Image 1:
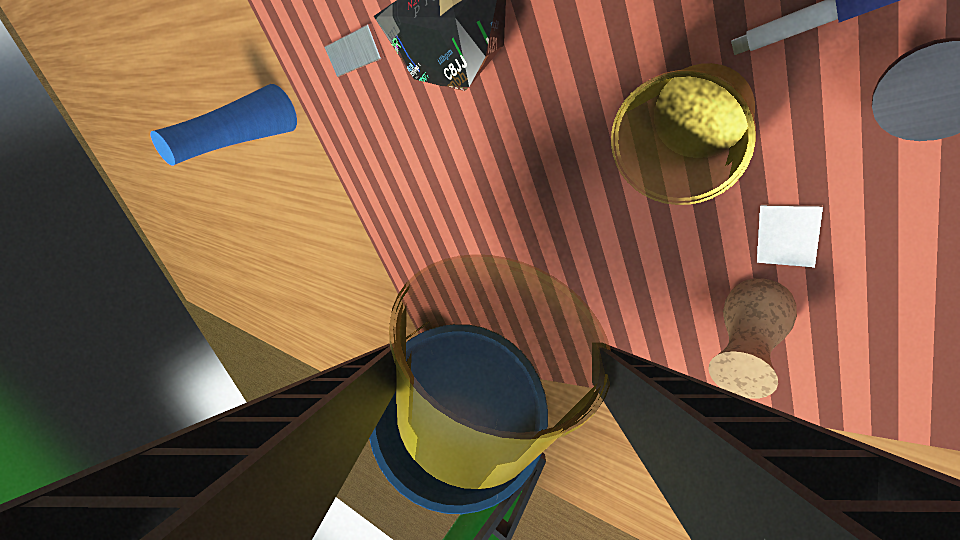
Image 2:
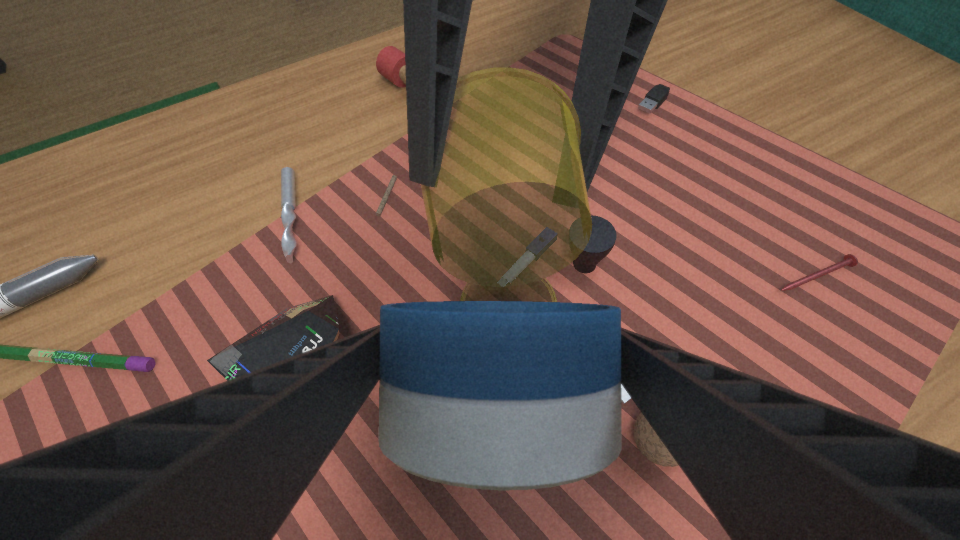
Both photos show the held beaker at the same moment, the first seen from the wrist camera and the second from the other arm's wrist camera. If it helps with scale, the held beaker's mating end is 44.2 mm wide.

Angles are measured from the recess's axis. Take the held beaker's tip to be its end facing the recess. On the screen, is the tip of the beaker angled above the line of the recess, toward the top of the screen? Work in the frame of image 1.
No

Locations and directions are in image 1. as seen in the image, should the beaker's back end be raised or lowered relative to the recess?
it should be lowered.

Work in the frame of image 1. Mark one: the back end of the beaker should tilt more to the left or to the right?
left

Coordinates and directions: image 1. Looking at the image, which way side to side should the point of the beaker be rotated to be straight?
Right

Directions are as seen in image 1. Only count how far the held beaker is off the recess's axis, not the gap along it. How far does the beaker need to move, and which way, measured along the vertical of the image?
1 mm toward the bottom

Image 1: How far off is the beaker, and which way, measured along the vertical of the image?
1 mm toward the top

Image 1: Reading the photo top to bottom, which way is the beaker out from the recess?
Toward the top

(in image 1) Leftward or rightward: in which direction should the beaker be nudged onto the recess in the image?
Leftward

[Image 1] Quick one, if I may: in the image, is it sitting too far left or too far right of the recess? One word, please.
right

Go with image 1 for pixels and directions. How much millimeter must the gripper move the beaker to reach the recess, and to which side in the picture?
5 mm to the left
